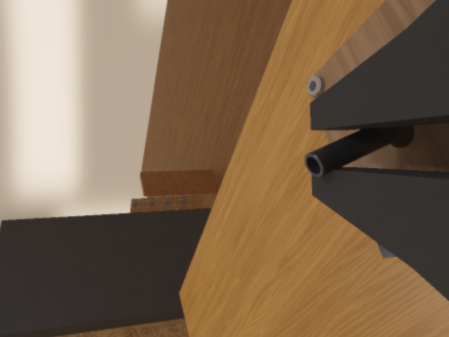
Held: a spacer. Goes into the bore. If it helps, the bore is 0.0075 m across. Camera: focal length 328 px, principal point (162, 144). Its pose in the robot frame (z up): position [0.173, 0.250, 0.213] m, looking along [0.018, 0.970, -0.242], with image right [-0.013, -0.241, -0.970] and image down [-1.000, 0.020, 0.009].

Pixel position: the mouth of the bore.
(399, 133)
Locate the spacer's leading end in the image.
(385, 132)
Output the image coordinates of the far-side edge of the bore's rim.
(386, 133)
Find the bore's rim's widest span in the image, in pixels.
30
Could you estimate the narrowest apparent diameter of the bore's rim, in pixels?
28
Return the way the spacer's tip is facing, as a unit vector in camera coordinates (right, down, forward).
[0.91, -0.36, 0.21]
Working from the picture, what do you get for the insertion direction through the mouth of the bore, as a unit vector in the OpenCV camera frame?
[0.97, -0.01, 0.24]
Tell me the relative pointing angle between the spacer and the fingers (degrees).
91
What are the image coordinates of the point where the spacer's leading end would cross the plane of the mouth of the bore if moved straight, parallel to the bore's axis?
(394, 132)
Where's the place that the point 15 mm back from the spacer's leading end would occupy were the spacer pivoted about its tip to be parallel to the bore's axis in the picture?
(334, 132)
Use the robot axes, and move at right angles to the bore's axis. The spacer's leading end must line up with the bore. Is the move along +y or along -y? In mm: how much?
1 mm -y
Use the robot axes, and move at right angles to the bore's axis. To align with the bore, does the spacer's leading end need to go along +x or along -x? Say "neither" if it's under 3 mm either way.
neither
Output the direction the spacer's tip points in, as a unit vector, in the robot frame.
[0.35, -0.02, -0.94]
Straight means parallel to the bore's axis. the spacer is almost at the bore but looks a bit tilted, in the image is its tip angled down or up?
its tip is angled up.
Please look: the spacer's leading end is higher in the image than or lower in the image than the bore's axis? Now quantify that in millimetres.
0 mm
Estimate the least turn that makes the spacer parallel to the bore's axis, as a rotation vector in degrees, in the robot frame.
[1, 21, 0]
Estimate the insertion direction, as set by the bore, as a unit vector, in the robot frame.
[0.00, 0.00, -1.00]
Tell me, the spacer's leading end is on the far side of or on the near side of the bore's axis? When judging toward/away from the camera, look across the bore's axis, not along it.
Far side
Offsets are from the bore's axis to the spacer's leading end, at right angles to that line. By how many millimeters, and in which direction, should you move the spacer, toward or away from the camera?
1 mm toward the camera
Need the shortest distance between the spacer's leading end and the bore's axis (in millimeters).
1
